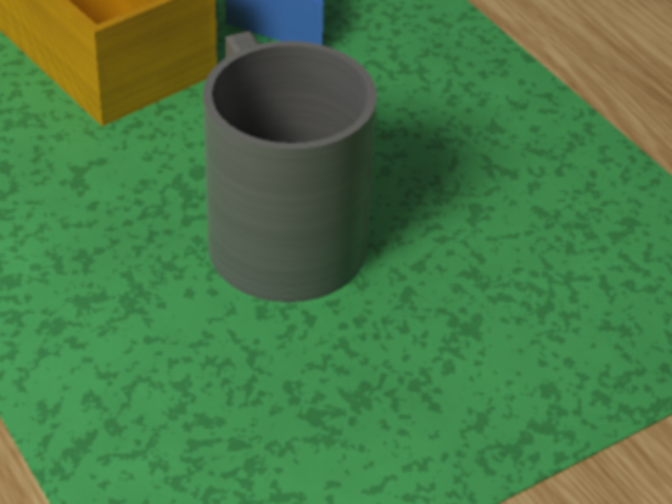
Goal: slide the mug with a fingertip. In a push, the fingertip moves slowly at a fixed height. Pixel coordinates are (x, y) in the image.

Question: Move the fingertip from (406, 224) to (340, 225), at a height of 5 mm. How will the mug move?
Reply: It slides along with almost no turn.
